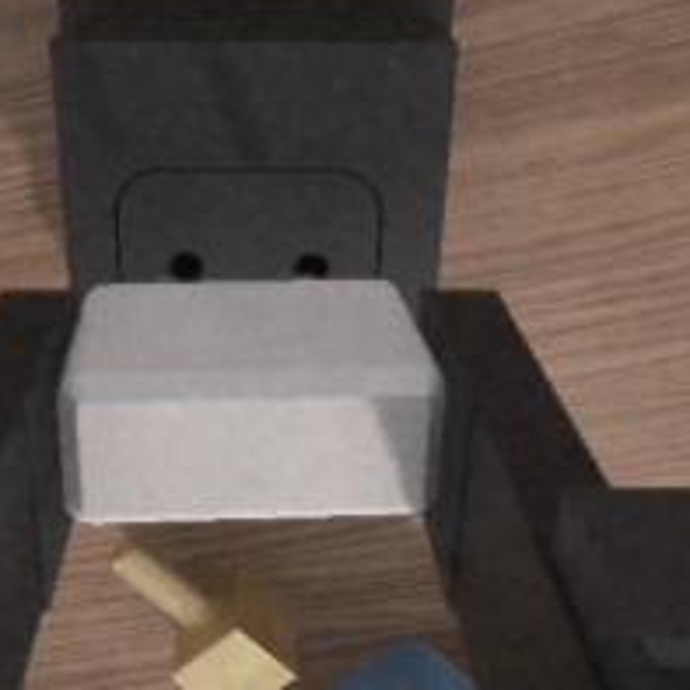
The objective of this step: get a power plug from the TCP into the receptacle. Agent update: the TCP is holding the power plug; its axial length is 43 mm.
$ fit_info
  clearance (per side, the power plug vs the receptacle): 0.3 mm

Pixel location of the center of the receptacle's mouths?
(248, 268)

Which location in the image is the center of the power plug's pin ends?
(237, 289)

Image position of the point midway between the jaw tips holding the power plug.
(248, 375)

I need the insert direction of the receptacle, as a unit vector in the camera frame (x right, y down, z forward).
[0.02, -0.39, 0.92]

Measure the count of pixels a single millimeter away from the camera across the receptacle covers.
6.0

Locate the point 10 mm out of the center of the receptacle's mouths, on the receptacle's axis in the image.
(246, 298)

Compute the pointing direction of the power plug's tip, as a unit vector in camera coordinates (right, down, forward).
[-0.05, -0.33, 0.94]

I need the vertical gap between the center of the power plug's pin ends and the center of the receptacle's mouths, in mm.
11.0 mm

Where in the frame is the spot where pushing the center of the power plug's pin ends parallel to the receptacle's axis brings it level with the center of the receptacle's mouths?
(239, 257)

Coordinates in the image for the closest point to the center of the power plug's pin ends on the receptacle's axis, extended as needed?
(246, 301)

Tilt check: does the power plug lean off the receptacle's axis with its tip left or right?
Left

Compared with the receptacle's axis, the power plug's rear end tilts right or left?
Right

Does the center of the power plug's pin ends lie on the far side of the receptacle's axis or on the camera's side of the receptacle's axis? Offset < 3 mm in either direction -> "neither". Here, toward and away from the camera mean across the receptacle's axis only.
neither

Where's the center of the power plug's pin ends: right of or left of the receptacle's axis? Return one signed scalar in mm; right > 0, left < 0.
-1.4

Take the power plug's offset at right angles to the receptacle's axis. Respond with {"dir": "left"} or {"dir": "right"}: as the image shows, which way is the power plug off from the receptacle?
{"dir": "left"}

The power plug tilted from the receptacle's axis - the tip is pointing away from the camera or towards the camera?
Away

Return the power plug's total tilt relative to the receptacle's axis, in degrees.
6 degrees
